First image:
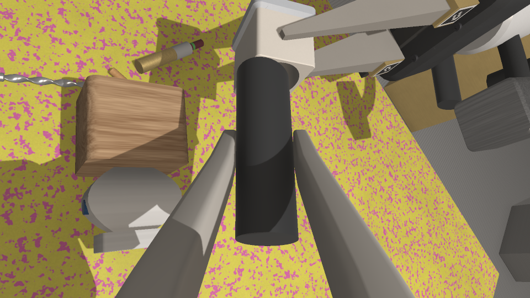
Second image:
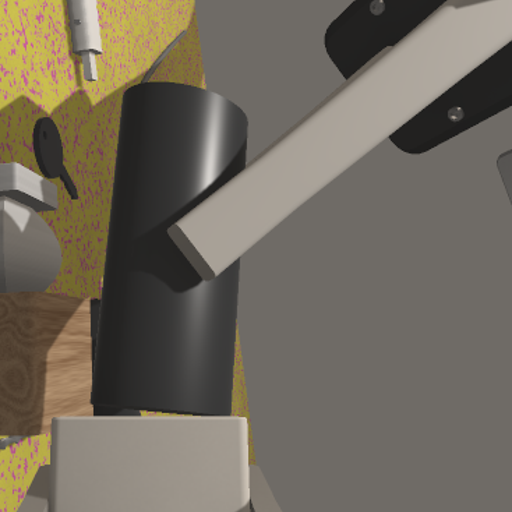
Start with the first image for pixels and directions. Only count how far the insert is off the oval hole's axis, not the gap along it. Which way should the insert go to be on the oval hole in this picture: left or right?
right
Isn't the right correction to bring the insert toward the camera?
No
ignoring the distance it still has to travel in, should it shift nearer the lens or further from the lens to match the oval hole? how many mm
further from the lens, 5 mm
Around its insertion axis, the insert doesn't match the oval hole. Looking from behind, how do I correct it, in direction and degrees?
Clockwise by 31°
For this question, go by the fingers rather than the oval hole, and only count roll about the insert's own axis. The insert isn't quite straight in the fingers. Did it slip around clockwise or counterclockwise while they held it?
It slipped around counterclockwise, 11 degrees.
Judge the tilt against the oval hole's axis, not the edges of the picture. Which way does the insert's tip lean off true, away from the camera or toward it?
Away
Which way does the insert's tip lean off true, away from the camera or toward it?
Away
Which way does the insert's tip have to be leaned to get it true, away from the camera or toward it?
Toward
